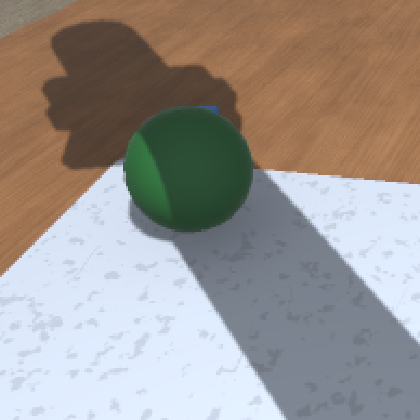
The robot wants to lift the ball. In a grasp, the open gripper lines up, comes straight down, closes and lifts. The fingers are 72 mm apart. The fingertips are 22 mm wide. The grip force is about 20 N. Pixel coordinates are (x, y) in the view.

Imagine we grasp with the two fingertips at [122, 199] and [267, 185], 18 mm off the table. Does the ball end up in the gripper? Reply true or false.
true
